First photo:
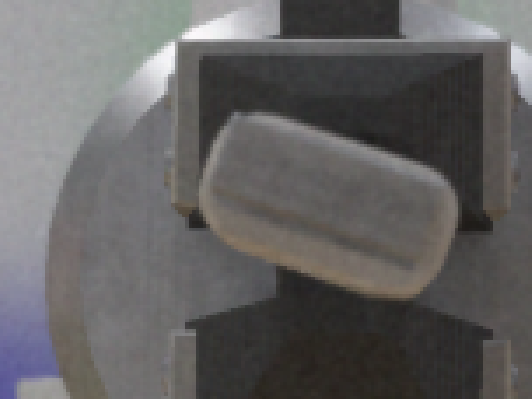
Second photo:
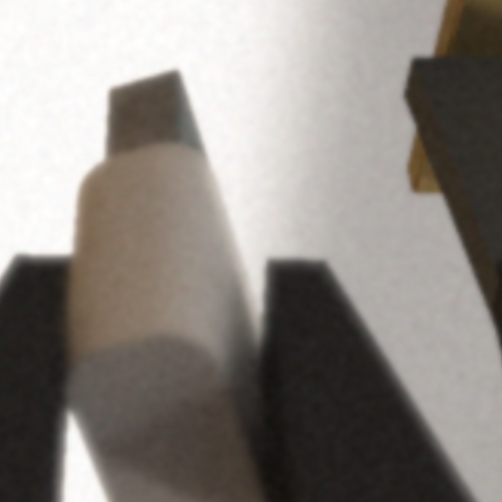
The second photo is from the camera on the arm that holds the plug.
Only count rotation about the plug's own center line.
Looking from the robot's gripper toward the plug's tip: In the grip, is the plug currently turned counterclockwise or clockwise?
counterclockwise
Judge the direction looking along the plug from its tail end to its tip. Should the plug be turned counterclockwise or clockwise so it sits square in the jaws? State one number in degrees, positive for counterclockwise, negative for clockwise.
-19
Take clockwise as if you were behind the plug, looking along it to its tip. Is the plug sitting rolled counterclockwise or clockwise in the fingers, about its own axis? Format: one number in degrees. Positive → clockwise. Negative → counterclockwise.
-19
